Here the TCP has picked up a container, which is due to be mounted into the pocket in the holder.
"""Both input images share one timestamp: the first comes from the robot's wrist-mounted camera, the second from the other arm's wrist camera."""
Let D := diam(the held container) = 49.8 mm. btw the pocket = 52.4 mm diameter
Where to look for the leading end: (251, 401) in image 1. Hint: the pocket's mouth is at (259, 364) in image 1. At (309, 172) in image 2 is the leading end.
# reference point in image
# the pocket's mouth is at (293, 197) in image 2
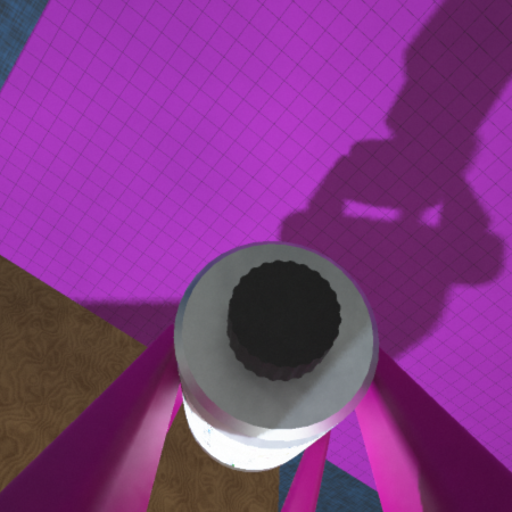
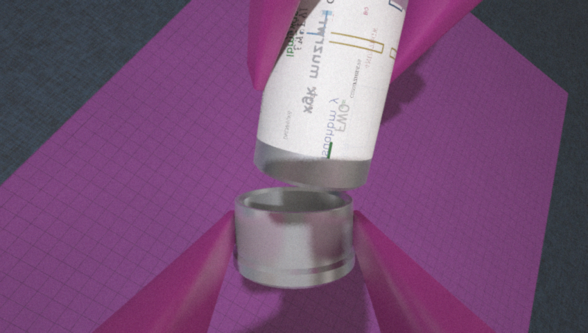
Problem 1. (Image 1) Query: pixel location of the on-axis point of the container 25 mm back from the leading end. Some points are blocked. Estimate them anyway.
(257, 386)

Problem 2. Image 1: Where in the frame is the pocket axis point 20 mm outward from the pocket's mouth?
(259, 342)

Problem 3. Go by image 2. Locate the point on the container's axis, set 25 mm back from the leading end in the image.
(319, 116)

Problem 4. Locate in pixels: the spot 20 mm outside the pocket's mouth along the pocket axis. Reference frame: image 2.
(293, 158)

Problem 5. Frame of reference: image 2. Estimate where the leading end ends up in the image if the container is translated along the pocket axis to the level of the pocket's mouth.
(308, 208)

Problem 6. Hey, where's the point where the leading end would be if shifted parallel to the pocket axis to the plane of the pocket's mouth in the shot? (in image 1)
(252, 416)

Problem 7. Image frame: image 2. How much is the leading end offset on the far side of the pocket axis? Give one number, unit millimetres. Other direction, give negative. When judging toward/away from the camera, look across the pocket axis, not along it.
-22

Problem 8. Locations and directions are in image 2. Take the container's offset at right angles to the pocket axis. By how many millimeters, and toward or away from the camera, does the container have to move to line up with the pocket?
22 mm away from the camera.

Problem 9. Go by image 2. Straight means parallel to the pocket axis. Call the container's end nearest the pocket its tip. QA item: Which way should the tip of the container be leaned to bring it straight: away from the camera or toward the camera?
The tip should be leaned 7° toward the camera.
